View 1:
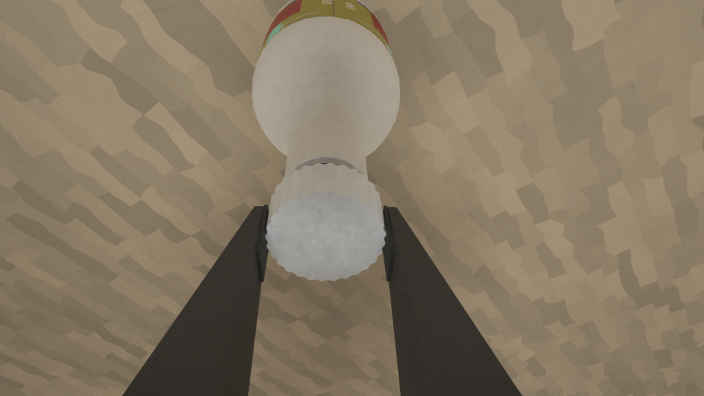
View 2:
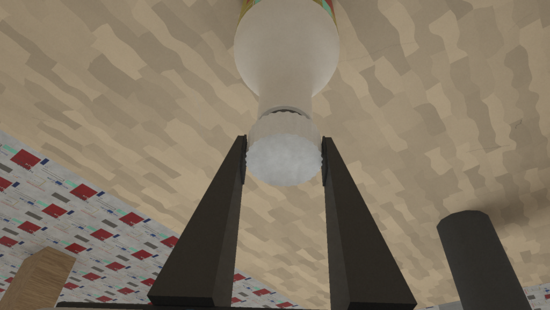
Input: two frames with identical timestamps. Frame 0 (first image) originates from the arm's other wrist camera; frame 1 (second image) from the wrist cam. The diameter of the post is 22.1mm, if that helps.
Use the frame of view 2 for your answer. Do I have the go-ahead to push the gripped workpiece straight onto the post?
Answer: Yes. It's lined up and straight, so guide it straight on.
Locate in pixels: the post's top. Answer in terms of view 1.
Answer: [326, 192]
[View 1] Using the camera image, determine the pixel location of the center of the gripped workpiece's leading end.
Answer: [326, 209]
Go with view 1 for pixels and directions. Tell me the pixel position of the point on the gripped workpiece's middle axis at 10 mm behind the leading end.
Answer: [326, 237]
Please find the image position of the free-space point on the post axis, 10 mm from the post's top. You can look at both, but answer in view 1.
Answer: [326, 217]
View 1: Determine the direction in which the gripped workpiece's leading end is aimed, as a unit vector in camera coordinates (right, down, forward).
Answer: [-0.05, -0.62, 0.78]
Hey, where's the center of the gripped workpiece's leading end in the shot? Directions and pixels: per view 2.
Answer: [284, 140]
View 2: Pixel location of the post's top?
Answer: [284, 128]
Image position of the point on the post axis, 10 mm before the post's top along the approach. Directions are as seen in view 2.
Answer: [284, 146]
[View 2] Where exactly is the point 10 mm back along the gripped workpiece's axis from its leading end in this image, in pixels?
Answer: [283, 159]
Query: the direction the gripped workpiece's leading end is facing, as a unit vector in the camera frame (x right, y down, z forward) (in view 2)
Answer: [0.03, -0.73, 0.69]
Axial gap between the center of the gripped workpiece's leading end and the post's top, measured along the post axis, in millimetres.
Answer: 7 mm
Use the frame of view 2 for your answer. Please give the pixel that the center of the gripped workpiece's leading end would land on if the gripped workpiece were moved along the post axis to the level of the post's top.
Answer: [284, 128]
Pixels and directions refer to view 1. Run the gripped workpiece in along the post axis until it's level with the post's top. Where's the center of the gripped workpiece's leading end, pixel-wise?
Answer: [326, 192]
